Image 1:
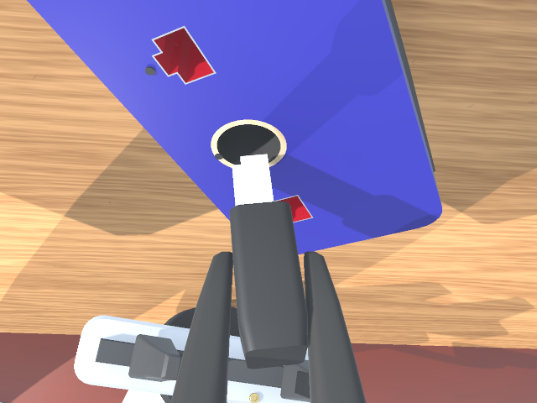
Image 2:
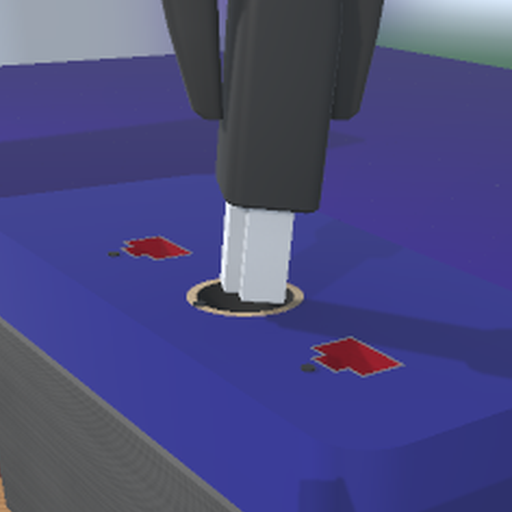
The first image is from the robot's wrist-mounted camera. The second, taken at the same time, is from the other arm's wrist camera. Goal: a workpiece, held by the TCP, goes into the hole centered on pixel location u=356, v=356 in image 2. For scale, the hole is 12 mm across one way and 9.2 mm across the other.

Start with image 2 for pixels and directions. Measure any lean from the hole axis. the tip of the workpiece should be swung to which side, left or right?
right
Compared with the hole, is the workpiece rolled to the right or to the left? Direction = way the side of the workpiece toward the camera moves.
left
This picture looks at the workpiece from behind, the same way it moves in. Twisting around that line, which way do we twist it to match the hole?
Counterclockwise.
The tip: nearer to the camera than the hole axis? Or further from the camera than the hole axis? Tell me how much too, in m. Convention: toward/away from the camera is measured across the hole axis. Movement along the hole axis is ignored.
further, 0.0199 m
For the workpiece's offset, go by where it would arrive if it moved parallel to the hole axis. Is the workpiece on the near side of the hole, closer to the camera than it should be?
No
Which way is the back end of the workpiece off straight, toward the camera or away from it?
Toward the camera, by 1.8°.
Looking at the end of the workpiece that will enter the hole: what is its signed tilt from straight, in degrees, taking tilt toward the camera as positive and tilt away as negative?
-1.8°
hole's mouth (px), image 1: (293, 209)
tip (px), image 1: (254, 168)
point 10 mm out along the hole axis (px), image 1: (294, 239)
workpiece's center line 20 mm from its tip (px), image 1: (262, 238)
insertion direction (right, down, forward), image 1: [0.00, -0.81, 0.58]
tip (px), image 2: (257, 288)
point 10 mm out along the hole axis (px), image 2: (358, 289)
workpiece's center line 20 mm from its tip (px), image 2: (269, 161)
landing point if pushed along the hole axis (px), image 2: (257, 306)
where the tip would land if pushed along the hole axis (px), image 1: (254, 159)
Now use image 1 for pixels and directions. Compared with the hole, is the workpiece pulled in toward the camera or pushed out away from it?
Pulled in
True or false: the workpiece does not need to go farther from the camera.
False
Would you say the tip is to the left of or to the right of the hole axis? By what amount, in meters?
left, 0.0105 m
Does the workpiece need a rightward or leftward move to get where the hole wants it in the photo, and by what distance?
Rightward, 10.5 mm
